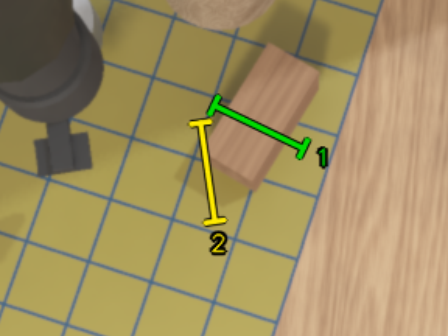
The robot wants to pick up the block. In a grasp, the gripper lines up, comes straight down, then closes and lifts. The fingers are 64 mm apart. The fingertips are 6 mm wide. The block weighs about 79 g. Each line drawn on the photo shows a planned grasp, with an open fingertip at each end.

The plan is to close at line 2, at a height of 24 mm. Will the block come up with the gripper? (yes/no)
no
